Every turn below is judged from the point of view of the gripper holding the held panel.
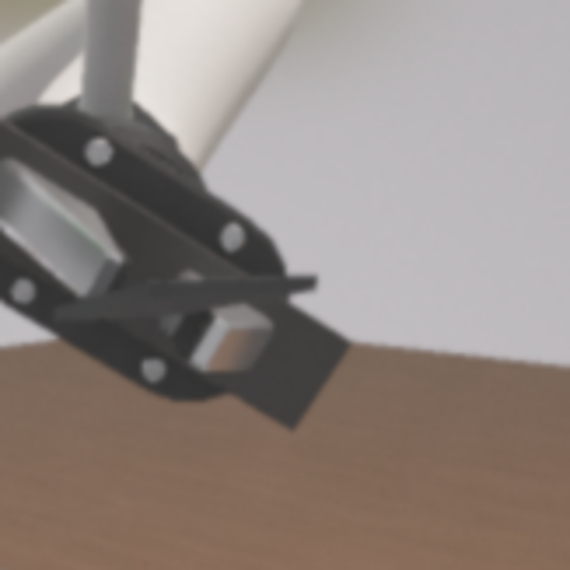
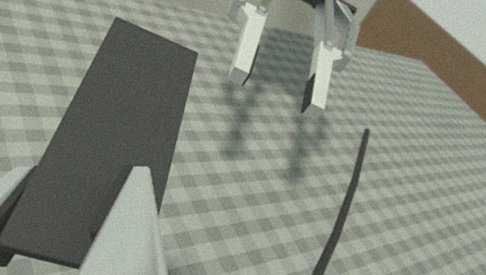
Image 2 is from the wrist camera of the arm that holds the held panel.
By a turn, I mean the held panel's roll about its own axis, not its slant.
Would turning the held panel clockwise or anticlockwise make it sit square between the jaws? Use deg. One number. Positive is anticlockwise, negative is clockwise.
+31
